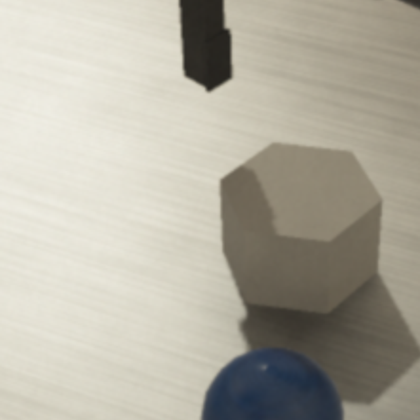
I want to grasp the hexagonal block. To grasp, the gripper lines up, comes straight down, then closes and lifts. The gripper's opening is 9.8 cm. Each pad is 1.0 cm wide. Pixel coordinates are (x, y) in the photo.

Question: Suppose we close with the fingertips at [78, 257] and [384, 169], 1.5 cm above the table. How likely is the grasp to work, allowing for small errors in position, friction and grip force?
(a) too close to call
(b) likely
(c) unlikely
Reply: a
